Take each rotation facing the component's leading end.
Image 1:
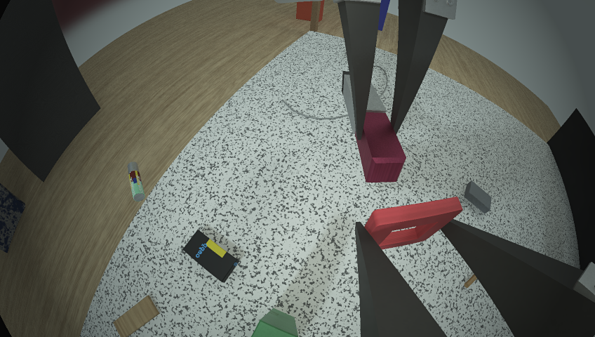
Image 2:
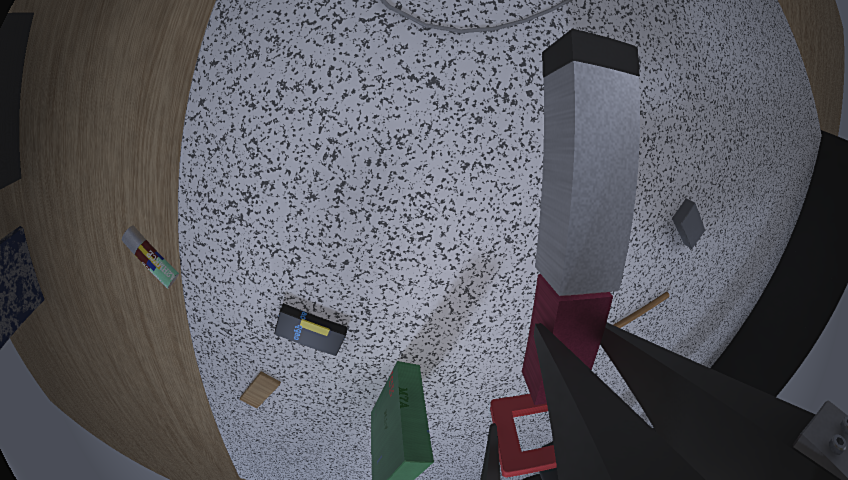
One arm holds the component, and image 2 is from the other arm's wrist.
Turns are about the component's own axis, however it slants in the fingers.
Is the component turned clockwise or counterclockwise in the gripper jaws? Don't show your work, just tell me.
clockwise

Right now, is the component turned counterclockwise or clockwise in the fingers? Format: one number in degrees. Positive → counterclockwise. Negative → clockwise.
-2
